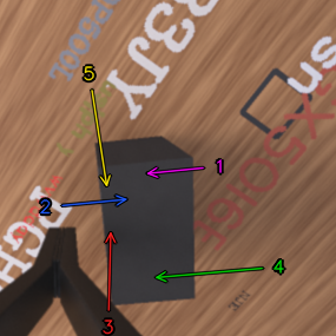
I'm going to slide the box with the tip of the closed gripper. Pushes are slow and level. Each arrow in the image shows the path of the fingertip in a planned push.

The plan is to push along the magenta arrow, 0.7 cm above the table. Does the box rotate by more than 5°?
Yes
